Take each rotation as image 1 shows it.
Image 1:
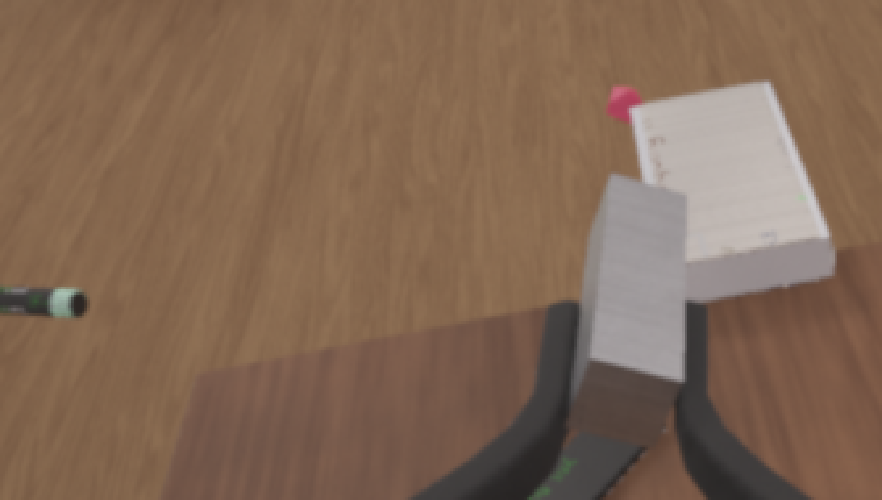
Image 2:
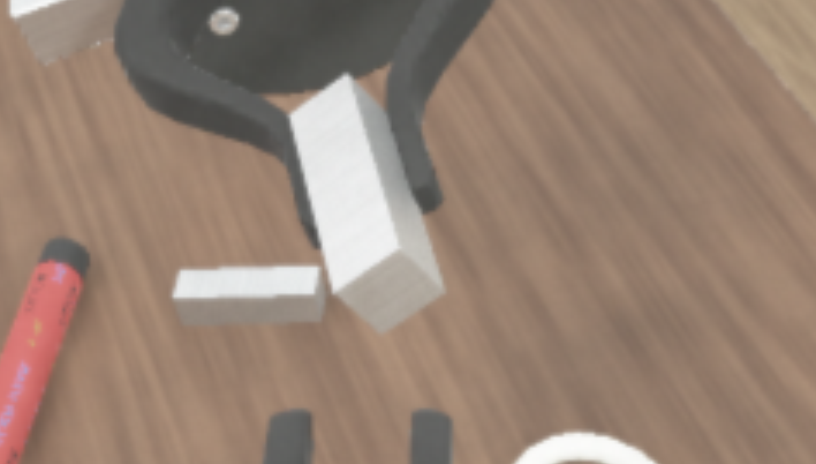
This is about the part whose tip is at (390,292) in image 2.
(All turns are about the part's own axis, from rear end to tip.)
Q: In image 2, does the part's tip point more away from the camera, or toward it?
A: Toward
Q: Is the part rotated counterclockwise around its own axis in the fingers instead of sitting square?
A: No
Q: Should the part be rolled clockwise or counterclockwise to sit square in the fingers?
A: Counterclockwise
